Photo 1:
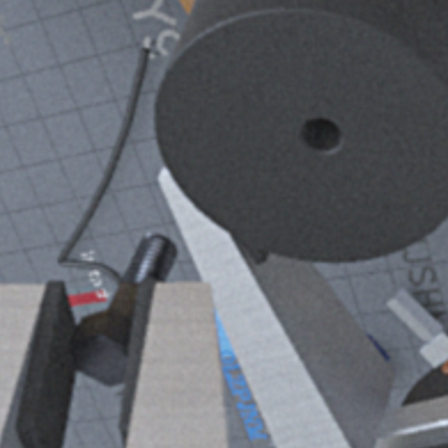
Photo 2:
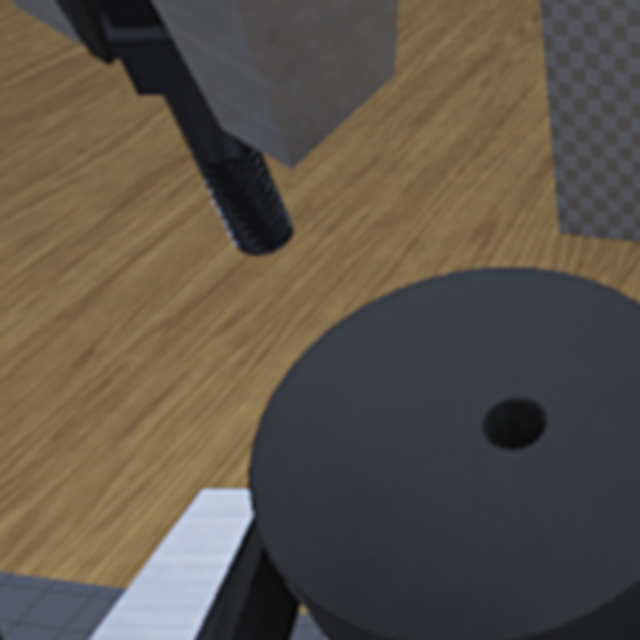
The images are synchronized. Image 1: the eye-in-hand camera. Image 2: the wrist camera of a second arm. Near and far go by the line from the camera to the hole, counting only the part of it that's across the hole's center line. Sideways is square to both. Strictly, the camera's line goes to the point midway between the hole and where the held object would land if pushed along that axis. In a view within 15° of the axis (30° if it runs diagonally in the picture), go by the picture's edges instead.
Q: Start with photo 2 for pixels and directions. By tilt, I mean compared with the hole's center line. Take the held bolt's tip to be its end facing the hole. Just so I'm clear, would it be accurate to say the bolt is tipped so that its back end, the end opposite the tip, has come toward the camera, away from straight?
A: No
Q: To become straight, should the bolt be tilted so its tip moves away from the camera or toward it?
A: It should be tilted so its tip moves away from the camera.
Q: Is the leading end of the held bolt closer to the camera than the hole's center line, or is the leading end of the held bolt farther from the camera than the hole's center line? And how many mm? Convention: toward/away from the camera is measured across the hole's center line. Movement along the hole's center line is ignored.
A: farther, 14.2 mm
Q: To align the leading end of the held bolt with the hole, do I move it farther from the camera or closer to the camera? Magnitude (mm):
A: closer, 14.2 mm
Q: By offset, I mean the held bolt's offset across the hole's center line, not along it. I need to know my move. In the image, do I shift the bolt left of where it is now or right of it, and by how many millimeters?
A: Right of it, 16.6 mm
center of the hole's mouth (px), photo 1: (321, 136)
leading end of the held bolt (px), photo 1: (159, 247)
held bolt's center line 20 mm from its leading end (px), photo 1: (114, 340)
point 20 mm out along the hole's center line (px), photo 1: (299, 222)
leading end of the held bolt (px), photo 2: (265, 237)
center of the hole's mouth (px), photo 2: (515, 423)
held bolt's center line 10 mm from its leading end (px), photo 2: (225, 150)
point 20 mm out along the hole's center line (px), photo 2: (478, 300)
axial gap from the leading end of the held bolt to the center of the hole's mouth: 22.4 mm
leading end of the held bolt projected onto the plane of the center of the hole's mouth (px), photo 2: (335, 381)
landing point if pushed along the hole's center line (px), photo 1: (194, 151)
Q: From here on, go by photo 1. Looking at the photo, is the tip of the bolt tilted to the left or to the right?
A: To the right.
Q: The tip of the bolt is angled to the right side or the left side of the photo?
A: It is angled to the right side.
